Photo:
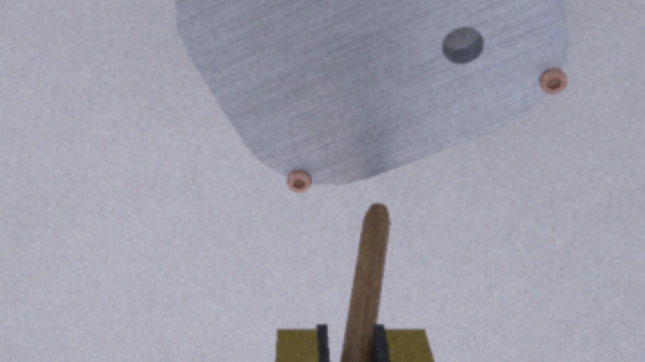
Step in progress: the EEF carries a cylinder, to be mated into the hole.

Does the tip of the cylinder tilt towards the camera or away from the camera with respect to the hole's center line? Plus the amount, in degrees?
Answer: 8.5° towards
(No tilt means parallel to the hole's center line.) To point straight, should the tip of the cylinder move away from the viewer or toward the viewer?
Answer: away
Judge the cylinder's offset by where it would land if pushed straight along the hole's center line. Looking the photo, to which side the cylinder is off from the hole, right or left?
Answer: Left
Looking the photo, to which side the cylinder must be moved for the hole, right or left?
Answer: Right
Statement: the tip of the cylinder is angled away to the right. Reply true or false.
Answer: true
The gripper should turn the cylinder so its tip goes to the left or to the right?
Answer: So the tip goes to the left.
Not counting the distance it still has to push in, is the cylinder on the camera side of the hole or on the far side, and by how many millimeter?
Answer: On the far side, 28.2 mm.
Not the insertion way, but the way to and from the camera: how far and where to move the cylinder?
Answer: 28.2 mm closer to the camera
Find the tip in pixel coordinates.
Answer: (378,209)
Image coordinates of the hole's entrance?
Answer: (463,45)
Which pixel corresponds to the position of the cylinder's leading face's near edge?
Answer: (376,202)
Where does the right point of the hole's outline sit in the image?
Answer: (484,41)
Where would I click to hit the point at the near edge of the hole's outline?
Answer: (460,27)
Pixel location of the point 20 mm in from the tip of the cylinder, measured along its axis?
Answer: (365,298)
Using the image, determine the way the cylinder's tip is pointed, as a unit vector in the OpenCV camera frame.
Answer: [0.19, -0.72, 0.67]
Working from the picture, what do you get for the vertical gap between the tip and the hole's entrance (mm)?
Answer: 2.2
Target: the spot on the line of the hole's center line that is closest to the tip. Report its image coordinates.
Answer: (464,52)
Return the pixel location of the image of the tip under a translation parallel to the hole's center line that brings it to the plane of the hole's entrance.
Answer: (377,202)
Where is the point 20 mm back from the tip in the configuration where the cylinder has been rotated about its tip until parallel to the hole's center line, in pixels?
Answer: (385,284)
